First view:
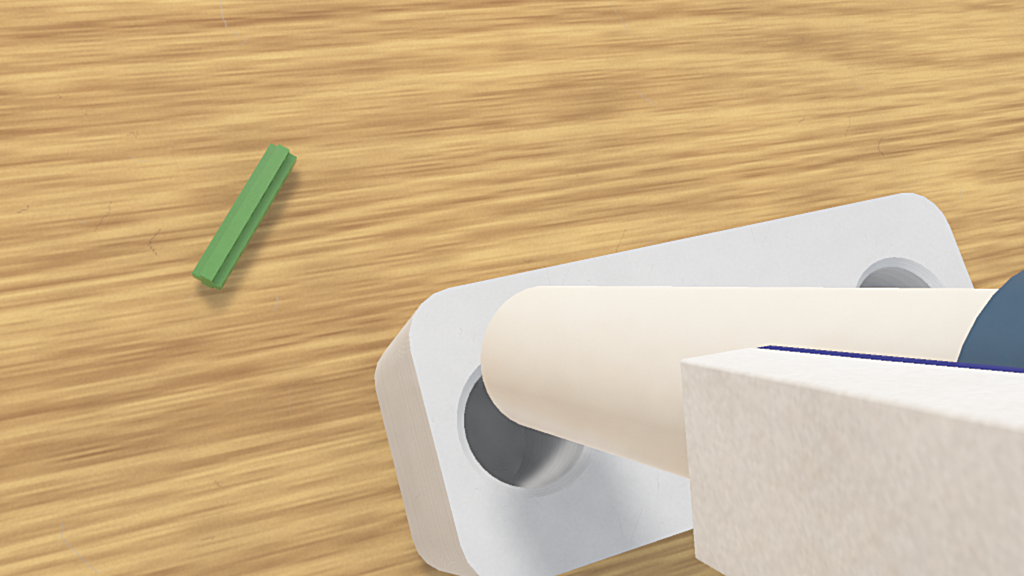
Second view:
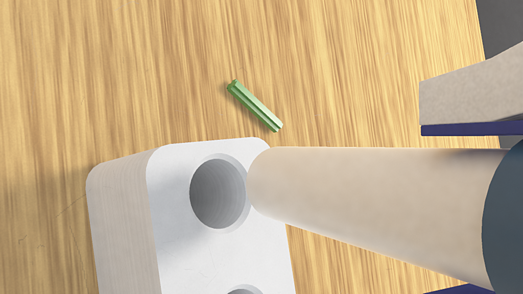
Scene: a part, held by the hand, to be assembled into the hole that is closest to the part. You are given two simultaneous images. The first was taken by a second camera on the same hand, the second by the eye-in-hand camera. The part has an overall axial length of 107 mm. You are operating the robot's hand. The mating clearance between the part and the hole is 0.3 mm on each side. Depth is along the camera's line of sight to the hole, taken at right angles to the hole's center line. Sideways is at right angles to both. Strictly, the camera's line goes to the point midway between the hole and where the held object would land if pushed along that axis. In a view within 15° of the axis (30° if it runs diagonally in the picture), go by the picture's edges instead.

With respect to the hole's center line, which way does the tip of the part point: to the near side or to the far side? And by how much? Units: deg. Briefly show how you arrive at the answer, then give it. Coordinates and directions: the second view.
If it were straight, the part would be seen about 44° from end-on
It's seen about 29° from end-on
Its back end leans 44 - 29 = 15° to the near side, so its tip points to the far side
So: 15° to the far side

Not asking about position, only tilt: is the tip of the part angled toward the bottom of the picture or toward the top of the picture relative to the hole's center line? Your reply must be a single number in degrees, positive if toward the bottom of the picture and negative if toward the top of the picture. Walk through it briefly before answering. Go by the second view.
Tip at [277, 182]
50 mm back along its center line: [365, 196]
If it were straight, that would be at [396, 169]
The difference has a component of 23.6 px toward the bottom of the picture
At about 3.55 px/mm, that's 23.6 / 3.55 = 6.6 mm
Its back end leans asin(6.6 / 50) = 8° that way, so its tip points toward the top of the picture
So: -8

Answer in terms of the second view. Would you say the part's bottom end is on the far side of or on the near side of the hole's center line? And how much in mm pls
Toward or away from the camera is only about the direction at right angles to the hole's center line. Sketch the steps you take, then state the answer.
The second view: tip at [277, 182], hole at [222, 193]
The first view: tip at [542, 356], hole at [529, 420]
Let g be the gap along the axis, d the offset away from the second view's camera, and s the offset downward in the second view
s ≈ -1.8 mm
In the second view it looks 21.1 mm out along the axis: 0.6 g + 0.8 d + 0.01 s = 21.1
In the first view it looks -10.5 mm across the axis (down is positive): -0.99 d + 0.14 s = -10.5
Solving: g = 21.4 mm, d = 10.4 mm
So: 10.4 mm to the far side

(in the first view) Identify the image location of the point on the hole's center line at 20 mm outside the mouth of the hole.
[560, 408]

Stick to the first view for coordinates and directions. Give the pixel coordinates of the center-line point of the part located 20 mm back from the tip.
[598, 365]

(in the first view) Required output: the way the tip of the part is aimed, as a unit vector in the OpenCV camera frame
[-0.45, 0.00, 0.89]

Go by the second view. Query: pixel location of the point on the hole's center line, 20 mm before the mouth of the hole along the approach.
[255, 189]

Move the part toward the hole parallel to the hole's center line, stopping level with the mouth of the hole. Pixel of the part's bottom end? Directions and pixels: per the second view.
[241, 186]

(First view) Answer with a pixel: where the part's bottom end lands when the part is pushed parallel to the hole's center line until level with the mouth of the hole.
[511, 374]

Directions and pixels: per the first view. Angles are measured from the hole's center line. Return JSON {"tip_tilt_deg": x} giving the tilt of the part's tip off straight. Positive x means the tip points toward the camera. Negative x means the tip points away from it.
{"tip_tilt_deg": 4}

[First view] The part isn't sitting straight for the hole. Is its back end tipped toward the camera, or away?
Away
